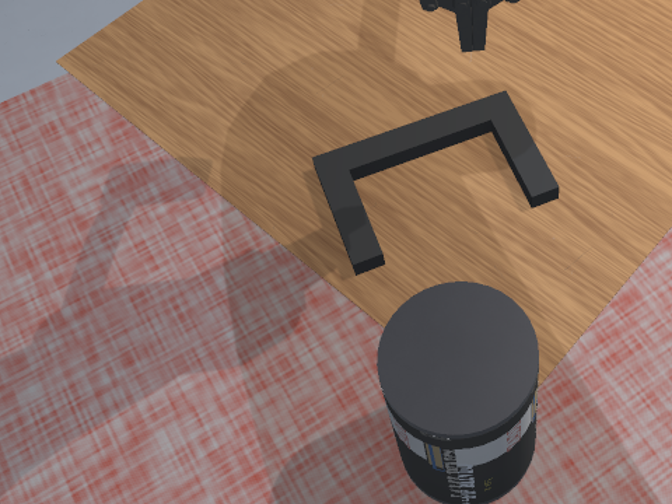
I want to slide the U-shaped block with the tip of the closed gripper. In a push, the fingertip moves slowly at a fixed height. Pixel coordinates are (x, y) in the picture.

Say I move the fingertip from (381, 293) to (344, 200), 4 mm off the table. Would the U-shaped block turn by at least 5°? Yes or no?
Yes
